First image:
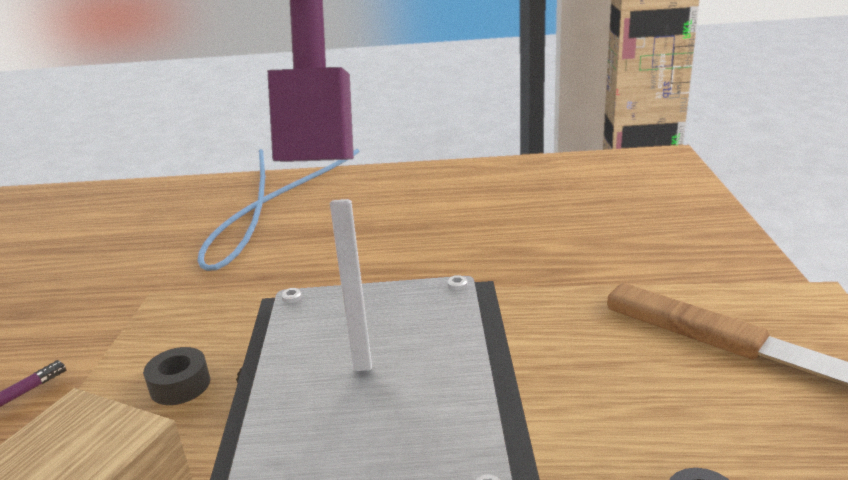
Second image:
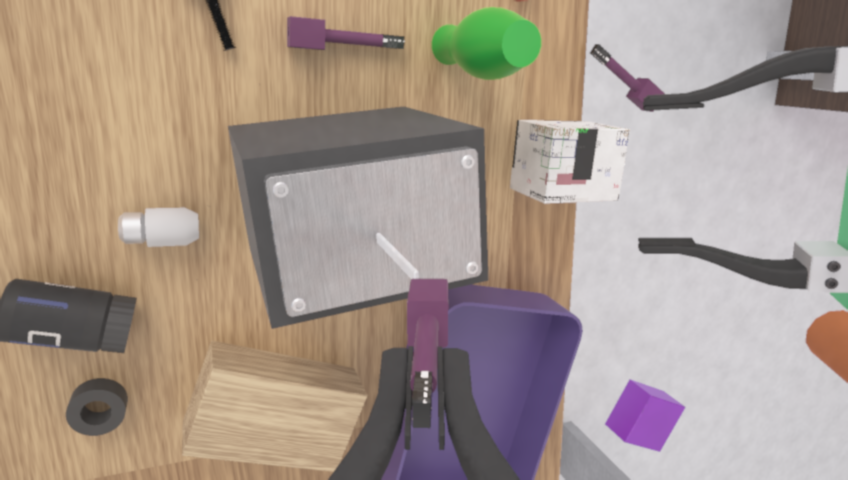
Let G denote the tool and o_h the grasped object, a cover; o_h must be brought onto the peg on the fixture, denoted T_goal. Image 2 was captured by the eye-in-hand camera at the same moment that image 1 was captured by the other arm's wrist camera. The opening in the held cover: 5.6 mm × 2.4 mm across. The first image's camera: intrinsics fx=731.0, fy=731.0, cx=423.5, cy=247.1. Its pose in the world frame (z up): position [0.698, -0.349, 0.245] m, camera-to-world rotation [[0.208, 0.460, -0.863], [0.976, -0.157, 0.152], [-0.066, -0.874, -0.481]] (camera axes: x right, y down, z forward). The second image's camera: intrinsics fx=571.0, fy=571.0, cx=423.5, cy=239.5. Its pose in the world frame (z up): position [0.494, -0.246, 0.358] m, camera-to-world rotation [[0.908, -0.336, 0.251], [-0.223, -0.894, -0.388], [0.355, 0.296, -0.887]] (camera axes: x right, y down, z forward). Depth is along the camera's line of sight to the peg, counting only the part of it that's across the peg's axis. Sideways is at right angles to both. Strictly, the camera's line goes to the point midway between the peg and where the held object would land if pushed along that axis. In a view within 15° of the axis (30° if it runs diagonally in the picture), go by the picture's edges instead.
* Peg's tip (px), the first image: (340, 200)
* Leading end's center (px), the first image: (314, 160)
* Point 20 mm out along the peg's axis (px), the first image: (329, 119)
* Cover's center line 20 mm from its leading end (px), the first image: (309, 71)
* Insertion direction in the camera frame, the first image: [0.07, 0.87, 0.48]
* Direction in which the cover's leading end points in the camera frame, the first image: [0.04, 0.99, 0.10]
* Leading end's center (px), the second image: (429, 299)
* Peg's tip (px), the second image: (417, 277)
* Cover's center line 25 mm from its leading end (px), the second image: (427, 331)
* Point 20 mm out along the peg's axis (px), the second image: (437, 298)
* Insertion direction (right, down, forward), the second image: [-0.36, -0.30, 0.89]
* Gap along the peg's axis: 11 mm
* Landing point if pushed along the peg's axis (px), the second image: (418, 288)
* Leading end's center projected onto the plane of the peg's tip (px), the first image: (320, 202)
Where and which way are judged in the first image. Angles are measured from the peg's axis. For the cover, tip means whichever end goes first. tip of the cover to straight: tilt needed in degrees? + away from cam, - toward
+22°
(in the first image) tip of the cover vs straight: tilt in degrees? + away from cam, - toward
-22°
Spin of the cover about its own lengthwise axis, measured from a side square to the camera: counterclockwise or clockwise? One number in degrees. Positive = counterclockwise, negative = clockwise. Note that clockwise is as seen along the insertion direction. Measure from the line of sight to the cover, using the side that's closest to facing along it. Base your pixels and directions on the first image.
-11
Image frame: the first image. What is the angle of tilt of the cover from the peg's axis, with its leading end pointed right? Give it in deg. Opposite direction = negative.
-5
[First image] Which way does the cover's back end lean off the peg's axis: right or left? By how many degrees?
5° right
